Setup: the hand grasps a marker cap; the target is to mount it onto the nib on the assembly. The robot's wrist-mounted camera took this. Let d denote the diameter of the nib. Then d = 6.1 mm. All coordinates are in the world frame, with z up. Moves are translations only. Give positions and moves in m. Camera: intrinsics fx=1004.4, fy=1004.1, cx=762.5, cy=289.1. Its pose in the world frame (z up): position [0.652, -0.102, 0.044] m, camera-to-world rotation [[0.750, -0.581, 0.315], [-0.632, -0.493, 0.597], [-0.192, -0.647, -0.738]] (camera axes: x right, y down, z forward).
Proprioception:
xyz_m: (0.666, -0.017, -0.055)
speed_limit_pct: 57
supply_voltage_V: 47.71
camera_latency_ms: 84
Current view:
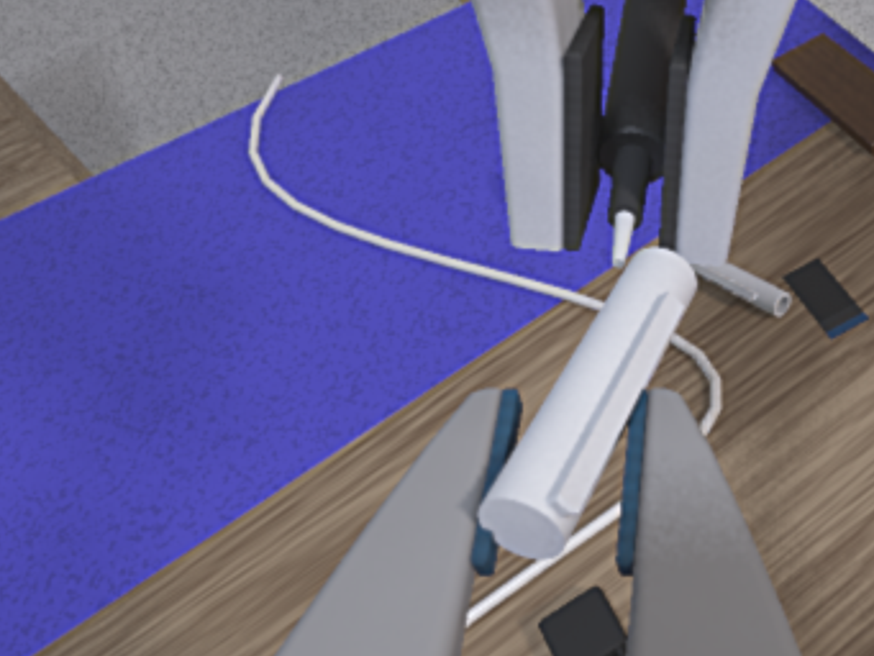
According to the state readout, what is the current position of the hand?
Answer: (0.666, -0.017, -0.055)
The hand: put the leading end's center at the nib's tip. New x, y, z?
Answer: (0.662, -0.012, -0.053)
